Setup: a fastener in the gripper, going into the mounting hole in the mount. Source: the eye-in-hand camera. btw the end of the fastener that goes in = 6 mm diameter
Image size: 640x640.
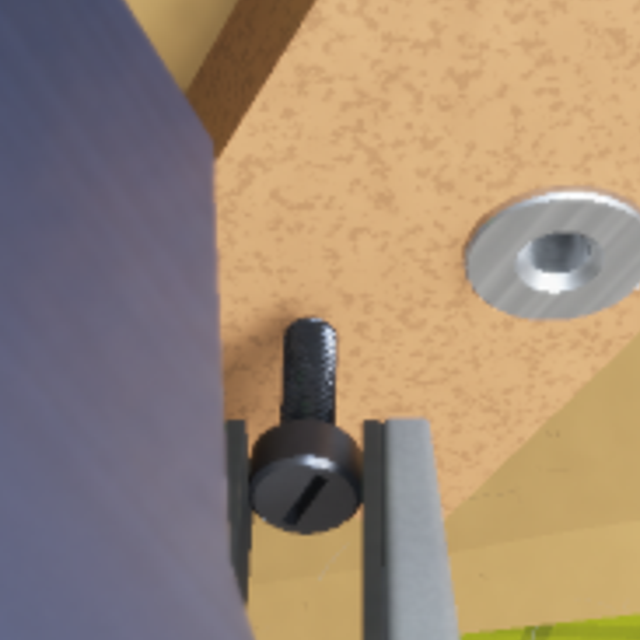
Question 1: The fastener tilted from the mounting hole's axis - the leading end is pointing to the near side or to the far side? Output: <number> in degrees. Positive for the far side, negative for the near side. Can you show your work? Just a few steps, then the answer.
If it were straight, the fastener would be seen about 52° from end-on
It's seen about 42° from end-on
Its rear end leans 52 - 42 = 10° to the near side, so its leading end points to the far side
Answer: 10

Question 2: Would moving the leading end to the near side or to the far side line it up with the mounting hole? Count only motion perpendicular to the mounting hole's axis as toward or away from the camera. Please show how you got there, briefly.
Leading end at [310, 335], mounting hole at [560, 262]
Gap along the axis ≈ 2.0 mm
Pushed straight in, it lands at [310, 321]
Its miss has a component of 42.4 px to the far side
Scale that way ≈ 5.91 px/mm
Offset = 42.4 / 5.91 = 7.2 mm
Answer: Near side

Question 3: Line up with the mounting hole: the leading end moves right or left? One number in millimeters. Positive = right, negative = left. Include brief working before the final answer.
Leading end at [310, 335], mounting hole at [560, 262]
Gap along the axis ≈ 2.0 mm
Pushed straight in, it lands at [310, 321]
Its miss has a component of 252.6 px left
Scale that way ≈ 9.2 px/mm
Offset = 252.6 / 9.2 = 27.5 mm
Answer: 27.5
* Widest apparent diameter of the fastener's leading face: 53 px
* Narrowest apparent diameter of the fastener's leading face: 39 px
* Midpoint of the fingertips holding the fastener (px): [306, 466]
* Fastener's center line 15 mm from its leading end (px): [307, 432]
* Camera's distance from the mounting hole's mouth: 17.1 cm
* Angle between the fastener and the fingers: 0°
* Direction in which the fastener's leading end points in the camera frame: [0.00, -0.70, 0.71]
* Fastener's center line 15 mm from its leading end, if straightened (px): [311, 447]
